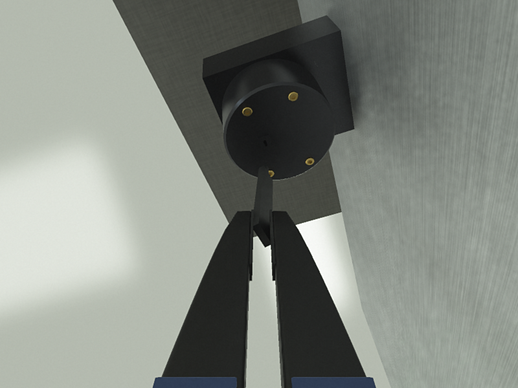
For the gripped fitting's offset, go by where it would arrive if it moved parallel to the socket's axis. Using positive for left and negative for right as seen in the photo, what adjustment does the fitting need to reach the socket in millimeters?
-2.3 mm
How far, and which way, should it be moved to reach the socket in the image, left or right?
2.3 mm right
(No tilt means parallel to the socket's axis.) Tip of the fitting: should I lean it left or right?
Left.
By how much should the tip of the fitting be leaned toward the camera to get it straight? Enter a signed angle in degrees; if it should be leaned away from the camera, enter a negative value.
19.2°
